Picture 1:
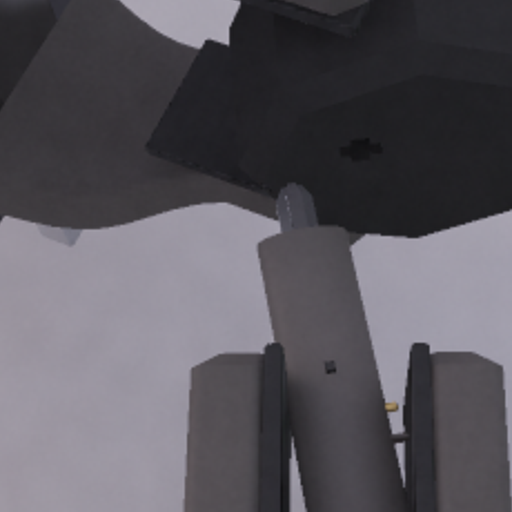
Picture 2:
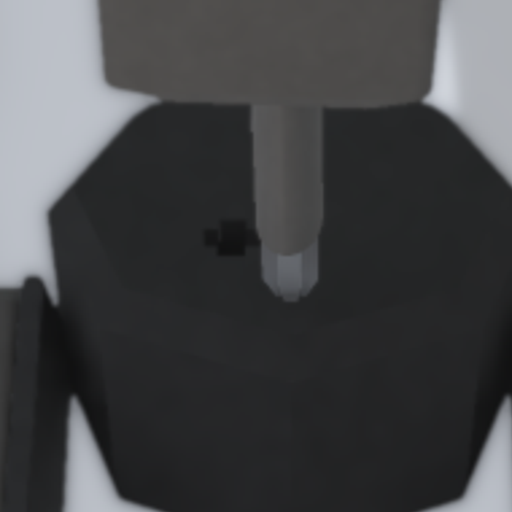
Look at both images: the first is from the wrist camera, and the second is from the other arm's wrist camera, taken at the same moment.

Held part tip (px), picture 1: [291, 188]
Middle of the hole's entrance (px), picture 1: [360, 150]
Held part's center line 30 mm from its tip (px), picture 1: [351, 481]
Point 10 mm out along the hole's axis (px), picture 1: [371, 243]
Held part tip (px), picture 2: [291, 292]
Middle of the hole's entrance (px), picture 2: [231, 237]
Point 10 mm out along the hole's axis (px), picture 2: [227, 113]
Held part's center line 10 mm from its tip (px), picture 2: [288, 155]
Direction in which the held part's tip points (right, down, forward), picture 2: [0.02, 0.85, 0.53]
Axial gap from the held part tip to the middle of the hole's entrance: 1 mm
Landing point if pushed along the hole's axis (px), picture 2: [291, 305]
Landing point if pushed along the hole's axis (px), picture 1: [290, 179]
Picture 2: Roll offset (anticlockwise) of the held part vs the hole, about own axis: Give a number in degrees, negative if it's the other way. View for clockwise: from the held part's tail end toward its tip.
-2
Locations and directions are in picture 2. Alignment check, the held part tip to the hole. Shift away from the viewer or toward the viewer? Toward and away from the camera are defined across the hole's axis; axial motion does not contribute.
Away
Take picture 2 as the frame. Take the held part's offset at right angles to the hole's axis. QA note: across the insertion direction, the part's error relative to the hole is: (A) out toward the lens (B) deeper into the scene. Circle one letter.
A
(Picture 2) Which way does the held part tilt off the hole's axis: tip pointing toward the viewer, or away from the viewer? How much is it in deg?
Toward, 6°
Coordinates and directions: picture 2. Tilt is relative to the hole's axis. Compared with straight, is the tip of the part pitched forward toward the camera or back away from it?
The tip is pitched forward toward the camera.
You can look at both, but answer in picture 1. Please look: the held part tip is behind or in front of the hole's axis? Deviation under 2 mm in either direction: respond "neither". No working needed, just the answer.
Behind
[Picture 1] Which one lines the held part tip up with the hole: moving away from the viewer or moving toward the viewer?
Toward
